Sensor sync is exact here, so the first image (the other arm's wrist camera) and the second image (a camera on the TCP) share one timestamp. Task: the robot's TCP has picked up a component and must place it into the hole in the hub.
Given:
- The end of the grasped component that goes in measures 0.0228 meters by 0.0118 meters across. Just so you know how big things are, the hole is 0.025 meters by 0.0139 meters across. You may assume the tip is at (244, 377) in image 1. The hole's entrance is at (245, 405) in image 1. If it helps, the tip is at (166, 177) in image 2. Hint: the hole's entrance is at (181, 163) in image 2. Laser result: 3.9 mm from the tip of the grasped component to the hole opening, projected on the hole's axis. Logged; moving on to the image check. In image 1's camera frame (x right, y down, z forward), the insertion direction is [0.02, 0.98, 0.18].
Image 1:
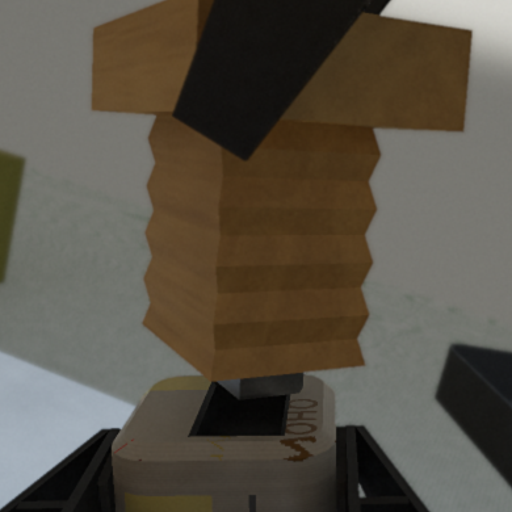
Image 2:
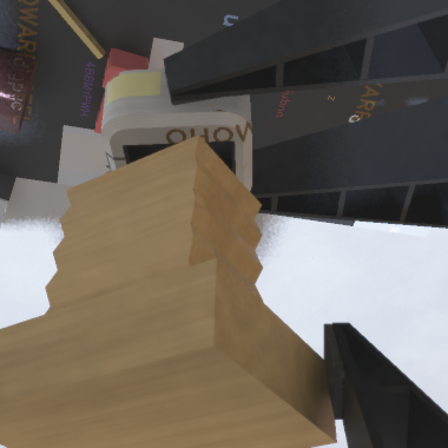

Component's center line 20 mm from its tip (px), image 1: (250, 268)
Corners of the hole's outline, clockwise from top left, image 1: (216, 381), (288, 380), (279, 433), (193, 434)
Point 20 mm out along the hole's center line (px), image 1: (241, 295)
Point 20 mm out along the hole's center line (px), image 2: (179, 233)
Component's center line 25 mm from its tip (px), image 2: (158, 264)
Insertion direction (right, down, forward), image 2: [-0.01, -0.80, 0.60]
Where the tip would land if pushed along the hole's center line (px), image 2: (166, 164)
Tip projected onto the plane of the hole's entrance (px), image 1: (245, 398)

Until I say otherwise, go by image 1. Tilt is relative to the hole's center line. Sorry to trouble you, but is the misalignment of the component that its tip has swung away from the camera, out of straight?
No

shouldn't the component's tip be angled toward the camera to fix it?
no

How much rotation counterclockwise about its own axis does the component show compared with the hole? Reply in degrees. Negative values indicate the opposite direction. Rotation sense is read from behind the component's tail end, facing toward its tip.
29

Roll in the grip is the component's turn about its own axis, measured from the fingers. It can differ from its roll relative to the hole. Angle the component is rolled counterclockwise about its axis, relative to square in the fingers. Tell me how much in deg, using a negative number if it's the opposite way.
29

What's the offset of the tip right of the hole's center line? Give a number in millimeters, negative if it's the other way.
0.1

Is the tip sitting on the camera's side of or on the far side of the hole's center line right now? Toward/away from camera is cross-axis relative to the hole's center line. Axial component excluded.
Far side
